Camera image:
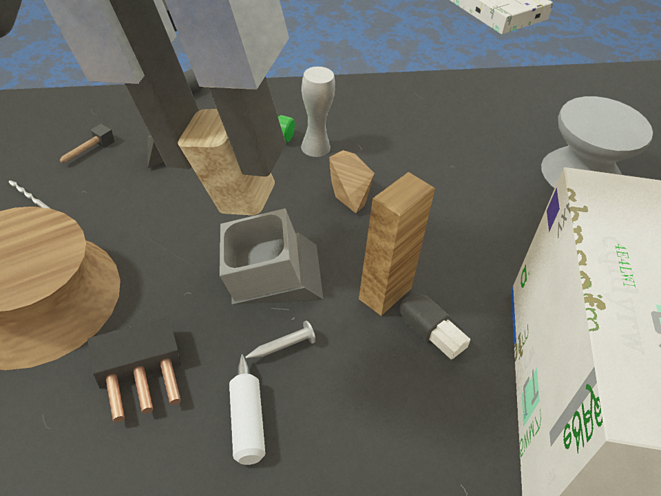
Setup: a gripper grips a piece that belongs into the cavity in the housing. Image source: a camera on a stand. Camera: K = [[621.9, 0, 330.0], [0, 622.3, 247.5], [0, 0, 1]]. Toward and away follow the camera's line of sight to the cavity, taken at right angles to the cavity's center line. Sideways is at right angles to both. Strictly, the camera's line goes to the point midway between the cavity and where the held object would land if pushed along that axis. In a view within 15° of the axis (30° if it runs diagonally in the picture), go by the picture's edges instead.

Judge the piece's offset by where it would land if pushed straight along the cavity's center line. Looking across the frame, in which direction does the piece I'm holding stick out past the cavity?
To the right.

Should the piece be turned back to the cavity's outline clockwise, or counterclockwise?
counterclockwise

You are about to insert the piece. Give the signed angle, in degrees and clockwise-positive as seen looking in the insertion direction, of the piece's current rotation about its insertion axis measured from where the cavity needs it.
+25°

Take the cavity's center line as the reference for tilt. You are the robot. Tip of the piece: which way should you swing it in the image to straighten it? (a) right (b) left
b

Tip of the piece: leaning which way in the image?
Right

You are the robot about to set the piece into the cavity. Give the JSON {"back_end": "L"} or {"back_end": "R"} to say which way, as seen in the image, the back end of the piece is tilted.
{"back_end": "L"}
